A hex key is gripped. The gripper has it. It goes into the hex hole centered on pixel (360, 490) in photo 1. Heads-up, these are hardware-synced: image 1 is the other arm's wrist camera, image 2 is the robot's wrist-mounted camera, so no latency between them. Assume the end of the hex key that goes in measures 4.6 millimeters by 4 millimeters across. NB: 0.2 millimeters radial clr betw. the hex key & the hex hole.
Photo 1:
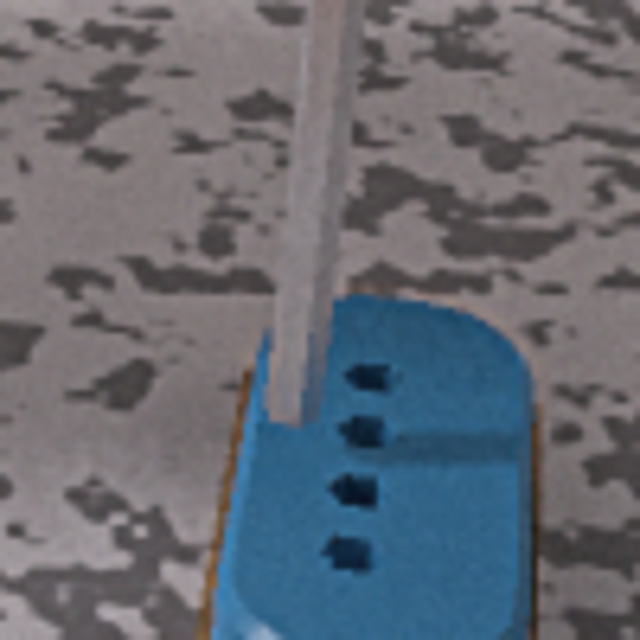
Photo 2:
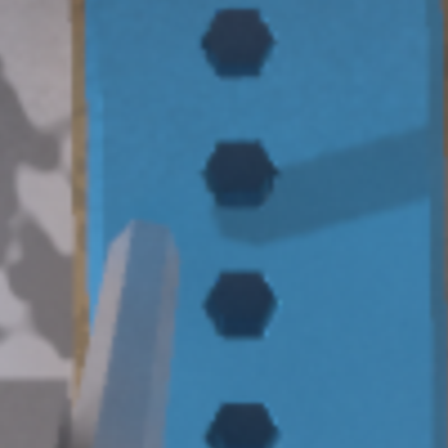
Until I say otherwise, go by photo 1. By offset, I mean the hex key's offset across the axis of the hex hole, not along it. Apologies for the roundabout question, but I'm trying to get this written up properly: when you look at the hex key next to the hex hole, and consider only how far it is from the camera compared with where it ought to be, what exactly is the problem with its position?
It's too far from the camera
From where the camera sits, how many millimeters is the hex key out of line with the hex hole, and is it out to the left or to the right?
6 mm, to the left
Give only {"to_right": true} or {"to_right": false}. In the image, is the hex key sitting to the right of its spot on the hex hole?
{"to_right": false}
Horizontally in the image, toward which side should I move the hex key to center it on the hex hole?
The right.
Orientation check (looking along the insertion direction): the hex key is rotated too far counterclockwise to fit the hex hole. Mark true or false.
False
